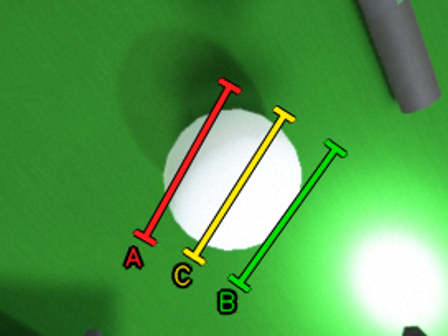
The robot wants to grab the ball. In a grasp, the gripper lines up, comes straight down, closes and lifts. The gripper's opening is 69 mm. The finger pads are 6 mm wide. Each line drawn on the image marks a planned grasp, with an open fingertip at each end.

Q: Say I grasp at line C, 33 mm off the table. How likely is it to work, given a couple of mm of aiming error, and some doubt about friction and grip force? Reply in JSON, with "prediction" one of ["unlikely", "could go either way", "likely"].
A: {"prediction": "likely"}
